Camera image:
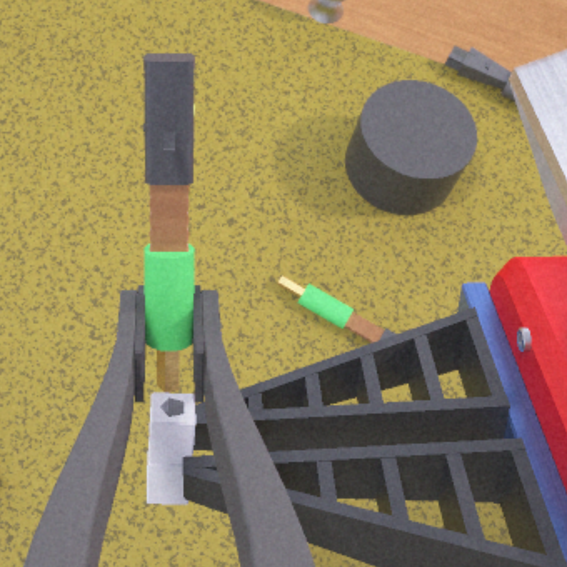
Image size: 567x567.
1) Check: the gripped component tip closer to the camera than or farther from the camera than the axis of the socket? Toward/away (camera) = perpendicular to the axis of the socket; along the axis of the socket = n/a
Closer

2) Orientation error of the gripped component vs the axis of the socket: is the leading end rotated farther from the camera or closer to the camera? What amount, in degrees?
Closer, 9°

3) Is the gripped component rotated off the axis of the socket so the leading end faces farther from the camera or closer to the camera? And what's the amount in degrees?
Closer, 9°

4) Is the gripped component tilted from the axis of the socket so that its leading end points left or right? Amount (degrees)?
Right, 3°

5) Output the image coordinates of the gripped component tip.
(169, 386)

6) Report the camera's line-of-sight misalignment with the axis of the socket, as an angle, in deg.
44°

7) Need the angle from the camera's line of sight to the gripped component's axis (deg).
54°

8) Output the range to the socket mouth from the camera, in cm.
20.3 cm

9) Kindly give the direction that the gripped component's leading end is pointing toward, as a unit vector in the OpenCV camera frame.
[0.00, 0.91, 0.40]

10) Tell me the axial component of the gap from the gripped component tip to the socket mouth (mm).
7.4 mm

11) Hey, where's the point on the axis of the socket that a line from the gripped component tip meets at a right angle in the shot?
(175, 379)

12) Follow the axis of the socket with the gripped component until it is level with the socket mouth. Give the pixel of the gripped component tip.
(167, 414)

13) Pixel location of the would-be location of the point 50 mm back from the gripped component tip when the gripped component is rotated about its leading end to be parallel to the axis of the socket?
(185, 161)

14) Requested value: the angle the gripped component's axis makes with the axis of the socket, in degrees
10°
